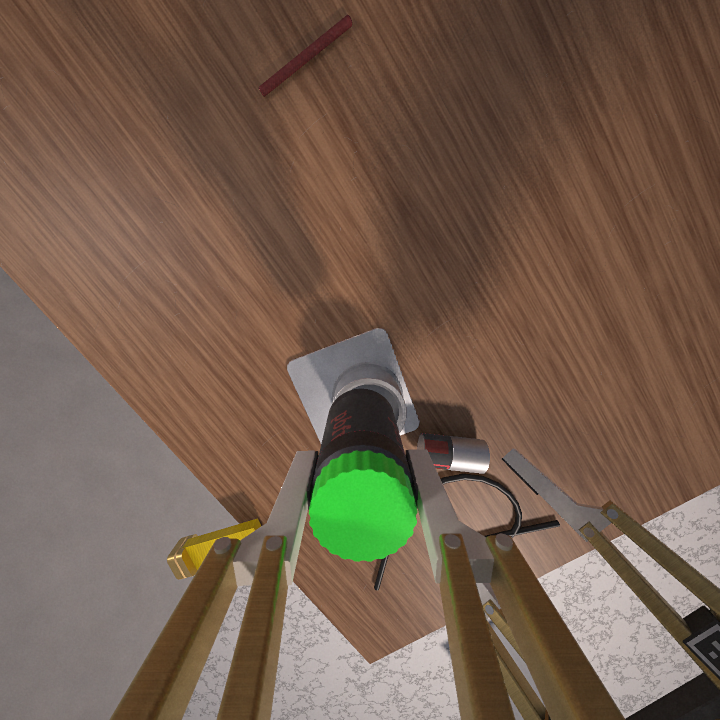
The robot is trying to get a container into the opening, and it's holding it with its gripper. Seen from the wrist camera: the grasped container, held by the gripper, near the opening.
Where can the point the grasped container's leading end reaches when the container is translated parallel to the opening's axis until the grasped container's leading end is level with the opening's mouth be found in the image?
x=360, y=404
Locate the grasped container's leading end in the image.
x=361, y=418
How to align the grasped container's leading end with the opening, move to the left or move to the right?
Right
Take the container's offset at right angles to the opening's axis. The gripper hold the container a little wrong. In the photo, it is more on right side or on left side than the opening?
Left side
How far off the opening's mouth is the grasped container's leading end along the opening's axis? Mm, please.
23.3 mm
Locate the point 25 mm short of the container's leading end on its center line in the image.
x=361, y=439
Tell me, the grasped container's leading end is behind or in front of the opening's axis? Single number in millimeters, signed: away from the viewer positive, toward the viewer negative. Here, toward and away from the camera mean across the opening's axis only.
-7.7
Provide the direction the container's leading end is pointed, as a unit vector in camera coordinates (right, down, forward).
[0.00, -0.24, 0.97]
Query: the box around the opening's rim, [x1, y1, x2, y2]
[338, 385, 399, 442]
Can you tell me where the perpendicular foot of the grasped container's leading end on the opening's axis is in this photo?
x=370, y=430
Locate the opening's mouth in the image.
x=368, y=414
